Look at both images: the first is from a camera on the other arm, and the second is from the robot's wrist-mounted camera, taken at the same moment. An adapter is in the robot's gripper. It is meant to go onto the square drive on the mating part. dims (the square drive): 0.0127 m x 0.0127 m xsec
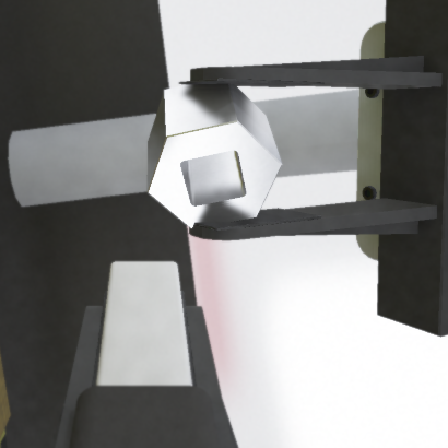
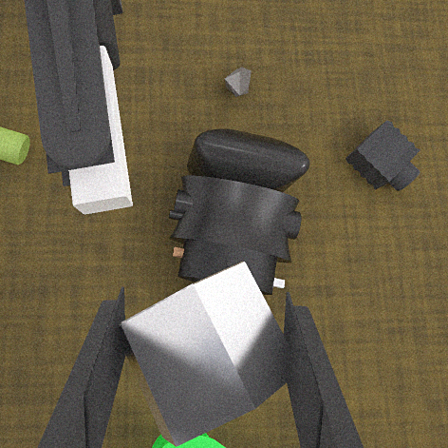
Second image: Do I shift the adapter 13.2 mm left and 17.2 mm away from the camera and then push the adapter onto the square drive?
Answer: Not yet. Tilt the adapter's tail end 17° left and 2° away from the camera, pivoting on its leading end. Twist it 15° counterclockwise, as seen from its tail end. Then make that move, and guide it straight on.
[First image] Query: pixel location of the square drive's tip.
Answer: (144, 292)
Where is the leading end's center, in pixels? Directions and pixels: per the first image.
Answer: (213, 179)
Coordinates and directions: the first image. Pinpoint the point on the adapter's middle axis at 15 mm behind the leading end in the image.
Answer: (208, 144)
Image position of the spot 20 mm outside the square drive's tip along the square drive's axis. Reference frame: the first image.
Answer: (144, 249)
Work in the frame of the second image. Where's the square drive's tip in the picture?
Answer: (104, 205)
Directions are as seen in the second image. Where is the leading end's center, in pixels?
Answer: (177, 296)
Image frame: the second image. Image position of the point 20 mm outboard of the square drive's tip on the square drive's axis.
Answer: (115, 288)
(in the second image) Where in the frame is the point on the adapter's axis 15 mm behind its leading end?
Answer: (211, 366)
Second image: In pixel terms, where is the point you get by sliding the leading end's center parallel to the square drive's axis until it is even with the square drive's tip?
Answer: (159, 179)
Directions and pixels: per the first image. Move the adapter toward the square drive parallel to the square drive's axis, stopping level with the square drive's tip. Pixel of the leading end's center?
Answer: (228, 219)
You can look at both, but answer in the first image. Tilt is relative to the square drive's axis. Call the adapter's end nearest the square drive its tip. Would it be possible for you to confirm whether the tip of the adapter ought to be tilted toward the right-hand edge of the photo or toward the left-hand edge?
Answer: It ought to be tilted toward the right-hand edge.
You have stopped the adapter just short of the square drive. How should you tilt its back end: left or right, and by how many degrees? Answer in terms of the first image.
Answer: Left, 3°
